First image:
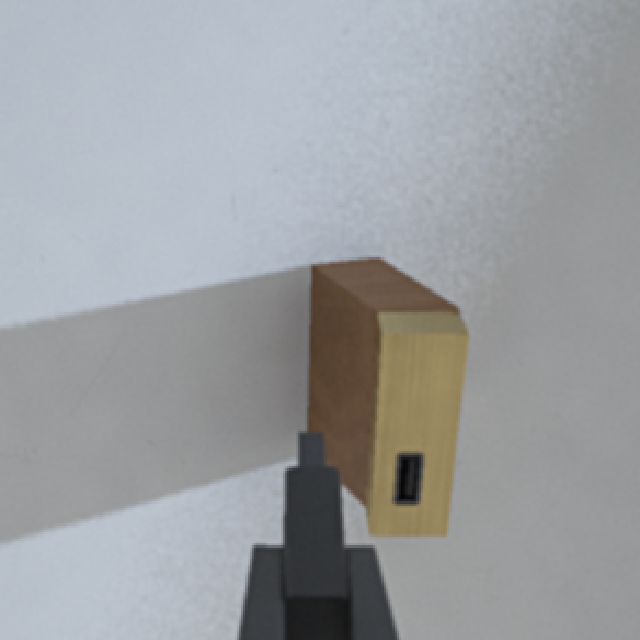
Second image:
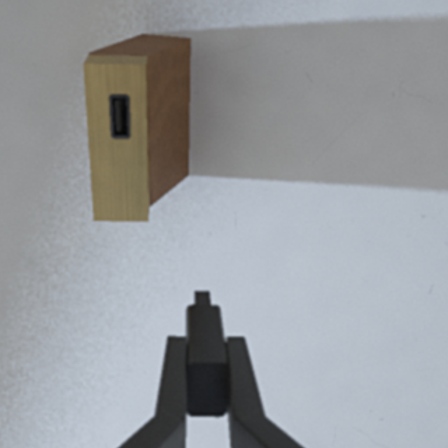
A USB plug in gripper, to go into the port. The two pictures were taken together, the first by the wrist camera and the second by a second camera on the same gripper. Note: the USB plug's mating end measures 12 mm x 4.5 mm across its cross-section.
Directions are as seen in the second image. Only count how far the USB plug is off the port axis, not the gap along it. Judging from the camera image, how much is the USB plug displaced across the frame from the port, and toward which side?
29.1 mm toward the right

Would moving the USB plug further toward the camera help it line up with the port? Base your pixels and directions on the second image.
Yes

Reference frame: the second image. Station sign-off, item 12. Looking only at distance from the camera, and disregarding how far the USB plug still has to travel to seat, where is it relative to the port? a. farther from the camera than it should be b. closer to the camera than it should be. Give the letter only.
a

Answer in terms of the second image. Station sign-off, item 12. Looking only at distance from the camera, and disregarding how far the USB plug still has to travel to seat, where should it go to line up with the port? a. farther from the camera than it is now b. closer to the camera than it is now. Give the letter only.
b

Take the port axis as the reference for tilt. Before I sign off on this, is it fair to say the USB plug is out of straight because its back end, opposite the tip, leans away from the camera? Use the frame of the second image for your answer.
No

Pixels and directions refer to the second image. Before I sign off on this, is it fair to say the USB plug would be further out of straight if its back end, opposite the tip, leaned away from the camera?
No

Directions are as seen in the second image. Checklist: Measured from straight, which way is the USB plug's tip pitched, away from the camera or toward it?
The tip is pitched 6.2° away from the camera.
